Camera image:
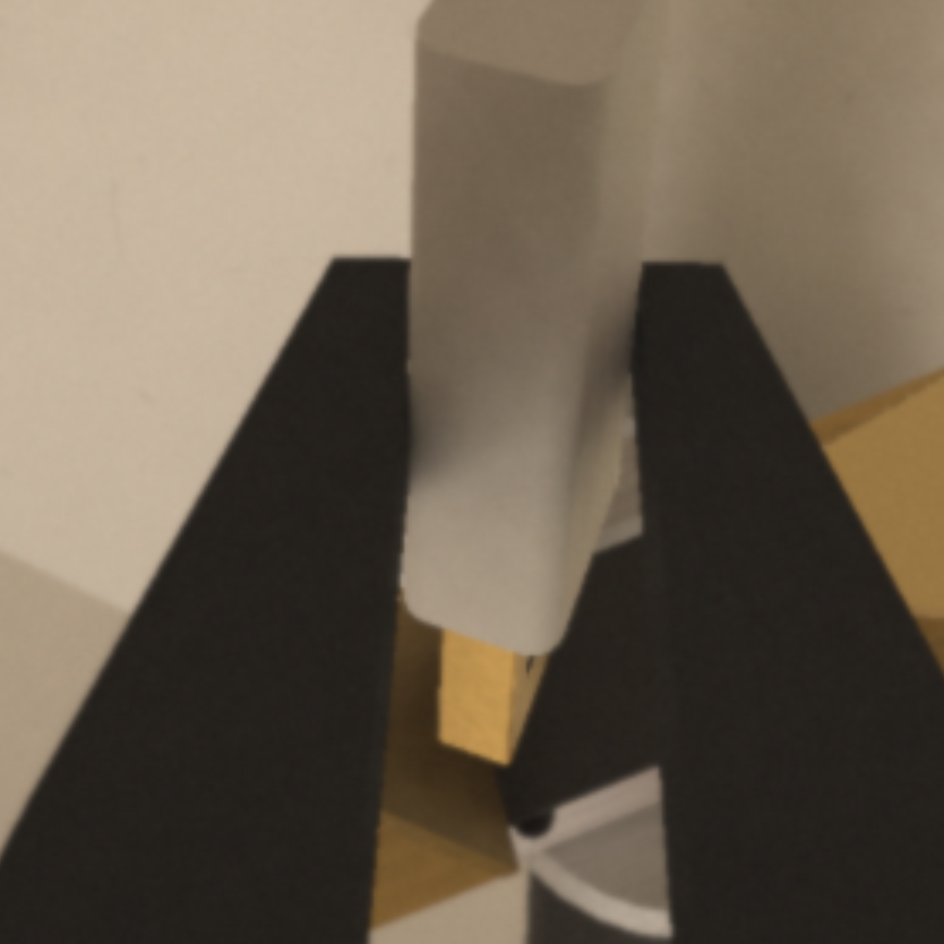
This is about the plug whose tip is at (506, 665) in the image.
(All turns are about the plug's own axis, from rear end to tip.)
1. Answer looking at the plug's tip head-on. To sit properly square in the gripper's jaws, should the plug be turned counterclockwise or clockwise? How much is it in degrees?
clockwise, 19°
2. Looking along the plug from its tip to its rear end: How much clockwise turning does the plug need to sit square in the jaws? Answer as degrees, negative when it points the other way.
+19
